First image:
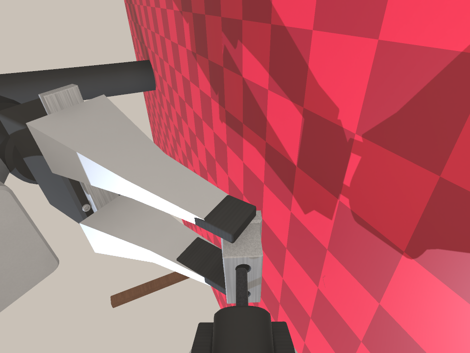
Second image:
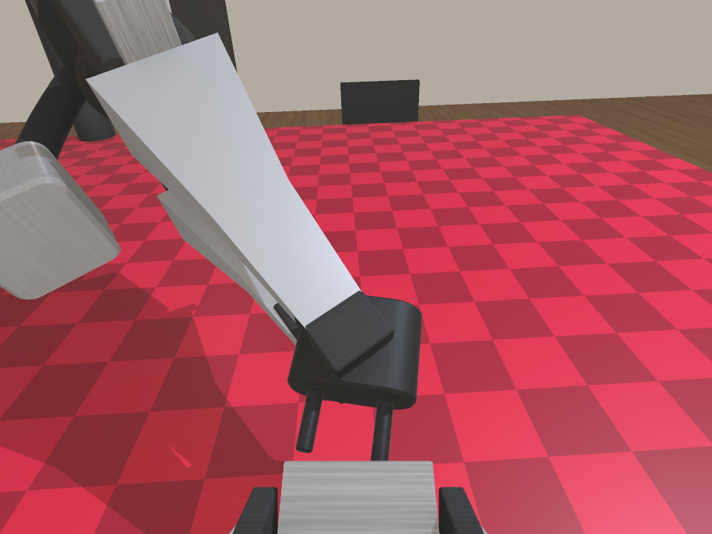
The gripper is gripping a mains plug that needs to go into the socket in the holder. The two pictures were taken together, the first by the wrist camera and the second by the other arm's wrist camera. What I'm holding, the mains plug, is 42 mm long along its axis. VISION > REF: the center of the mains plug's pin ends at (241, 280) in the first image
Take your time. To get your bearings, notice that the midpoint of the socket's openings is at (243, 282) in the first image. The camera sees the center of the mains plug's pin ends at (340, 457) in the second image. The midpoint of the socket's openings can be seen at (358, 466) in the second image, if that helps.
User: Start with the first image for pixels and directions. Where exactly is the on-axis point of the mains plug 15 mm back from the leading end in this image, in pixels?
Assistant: (242, 320)
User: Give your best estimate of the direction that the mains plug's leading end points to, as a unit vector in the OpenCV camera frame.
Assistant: [0.00, -0.71, 0.70]
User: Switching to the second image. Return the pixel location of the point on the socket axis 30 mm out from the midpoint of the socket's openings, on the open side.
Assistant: (358, 352)
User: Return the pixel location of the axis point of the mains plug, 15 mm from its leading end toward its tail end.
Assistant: (350, 397)
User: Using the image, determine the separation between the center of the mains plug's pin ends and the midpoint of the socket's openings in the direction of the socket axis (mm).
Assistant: 1.8
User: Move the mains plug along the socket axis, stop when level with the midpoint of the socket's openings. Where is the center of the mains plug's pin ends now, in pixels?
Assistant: (340, 465)
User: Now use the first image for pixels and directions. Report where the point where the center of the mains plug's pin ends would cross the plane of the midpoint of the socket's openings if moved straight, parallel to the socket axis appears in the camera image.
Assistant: (241, 276)
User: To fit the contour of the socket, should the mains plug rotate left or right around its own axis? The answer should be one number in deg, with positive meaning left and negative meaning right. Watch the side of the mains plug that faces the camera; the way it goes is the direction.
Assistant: 0.0
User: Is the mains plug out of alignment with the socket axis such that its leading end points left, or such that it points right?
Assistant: right
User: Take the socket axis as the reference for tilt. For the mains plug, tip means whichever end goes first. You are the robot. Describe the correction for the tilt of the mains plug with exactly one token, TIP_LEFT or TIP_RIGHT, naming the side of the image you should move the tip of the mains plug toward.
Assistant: TIP_LEFT
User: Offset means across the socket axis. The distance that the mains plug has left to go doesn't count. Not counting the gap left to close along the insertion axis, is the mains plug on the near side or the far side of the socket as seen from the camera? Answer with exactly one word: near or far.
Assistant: near
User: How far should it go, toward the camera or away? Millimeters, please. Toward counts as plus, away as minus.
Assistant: -4.3 mm
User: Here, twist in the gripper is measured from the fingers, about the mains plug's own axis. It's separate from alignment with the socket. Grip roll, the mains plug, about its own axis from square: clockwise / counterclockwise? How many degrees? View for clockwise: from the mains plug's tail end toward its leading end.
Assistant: 0.0°
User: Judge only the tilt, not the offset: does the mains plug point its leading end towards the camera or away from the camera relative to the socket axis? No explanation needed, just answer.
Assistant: towards
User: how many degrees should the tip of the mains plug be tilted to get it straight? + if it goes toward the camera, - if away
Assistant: -8.4°
